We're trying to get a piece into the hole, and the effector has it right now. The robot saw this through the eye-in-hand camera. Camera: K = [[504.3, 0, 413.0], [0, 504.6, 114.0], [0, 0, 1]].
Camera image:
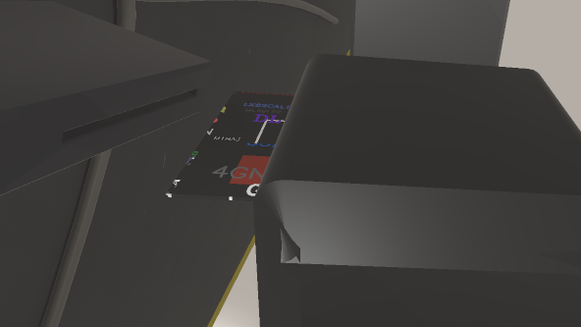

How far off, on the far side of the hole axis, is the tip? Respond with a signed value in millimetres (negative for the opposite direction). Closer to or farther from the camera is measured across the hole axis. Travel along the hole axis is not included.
0.0

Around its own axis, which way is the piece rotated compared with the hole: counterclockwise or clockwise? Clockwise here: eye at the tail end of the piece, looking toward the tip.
counterclockwise

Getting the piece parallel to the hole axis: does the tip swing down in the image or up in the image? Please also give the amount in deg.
18 deg up

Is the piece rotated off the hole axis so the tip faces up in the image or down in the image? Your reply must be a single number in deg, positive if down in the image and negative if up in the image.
+18

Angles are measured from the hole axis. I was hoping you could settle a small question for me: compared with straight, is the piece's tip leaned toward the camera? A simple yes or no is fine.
Yes

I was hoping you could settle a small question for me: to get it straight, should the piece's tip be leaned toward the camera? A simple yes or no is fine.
No
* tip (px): (205, 134)
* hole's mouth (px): (144, 110)
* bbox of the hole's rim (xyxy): [62, 88, 198, 142]
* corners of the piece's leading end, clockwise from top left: (232, 92), (232, 95), (167, 193), (167, 189)
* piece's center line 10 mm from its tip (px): (244, 136)
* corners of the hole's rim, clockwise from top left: (64, 132), (198, 88), (196, 95), (62, 142)
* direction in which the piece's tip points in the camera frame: [-0.99, -0.06, -0.08]
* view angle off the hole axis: 63 deg
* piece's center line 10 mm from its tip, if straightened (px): (241, 148)
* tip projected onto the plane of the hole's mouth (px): (143, 110)
